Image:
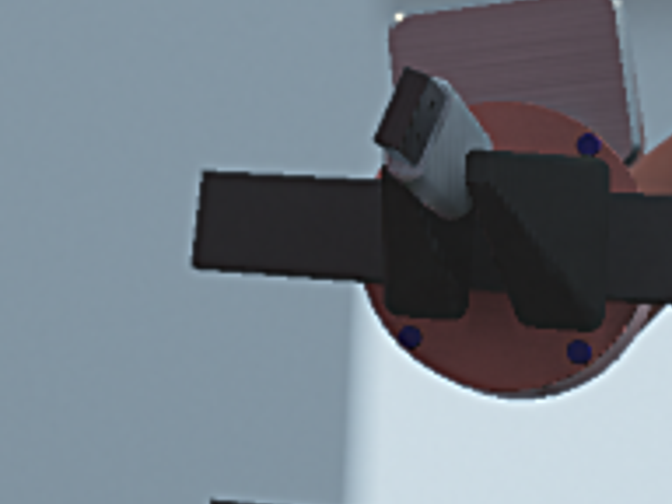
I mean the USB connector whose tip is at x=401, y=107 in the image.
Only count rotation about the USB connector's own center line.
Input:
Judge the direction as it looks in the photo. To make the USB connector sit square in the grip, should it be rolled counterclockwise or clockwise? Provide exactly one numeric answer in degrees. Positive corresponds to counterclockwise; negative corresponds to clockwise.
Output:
19
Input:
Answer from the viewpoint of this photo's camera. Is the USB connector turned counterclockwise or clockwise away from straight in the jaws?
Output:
Clockwise
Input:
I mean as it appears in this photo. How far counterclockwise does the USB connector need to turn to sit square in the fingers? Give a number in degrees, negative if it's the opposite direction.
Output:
19
